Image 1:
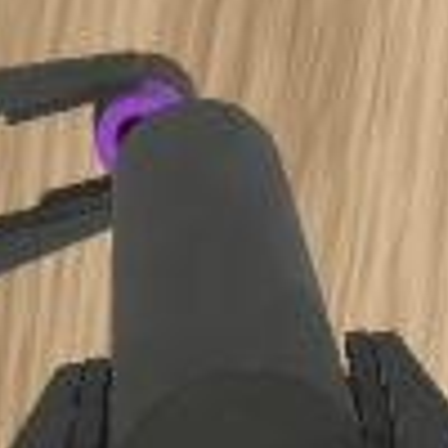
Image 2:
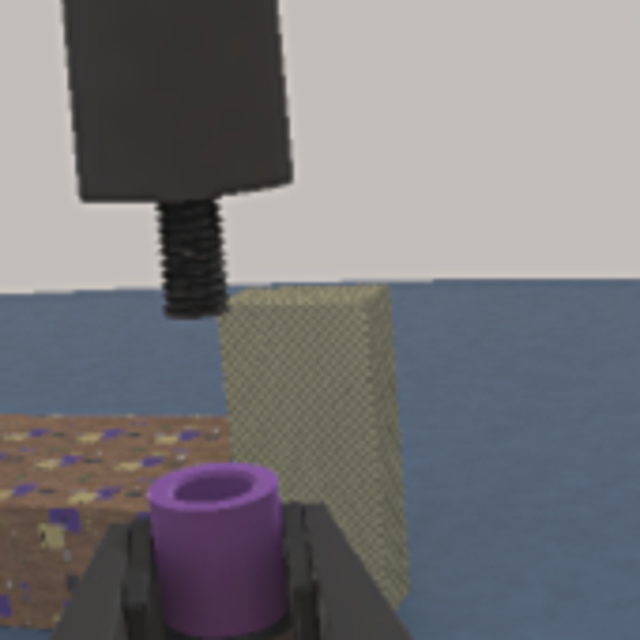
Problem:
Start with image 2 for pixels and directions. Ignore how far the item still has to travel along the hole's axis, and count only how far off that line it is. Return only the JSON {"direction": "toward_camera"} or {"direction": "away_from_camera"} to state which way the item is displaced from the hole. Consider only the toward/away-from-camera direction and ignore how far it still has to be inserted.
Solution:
{"direction": "away_from_camera"}

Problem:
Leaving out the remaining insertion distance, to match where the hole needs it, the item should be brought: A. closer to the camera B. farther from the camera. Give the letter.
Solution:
A

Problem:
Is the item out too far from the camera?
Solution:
Yes

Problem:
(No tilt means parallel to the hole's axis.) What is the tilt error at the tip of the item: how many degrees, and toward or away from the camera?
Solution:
2° toward the camera
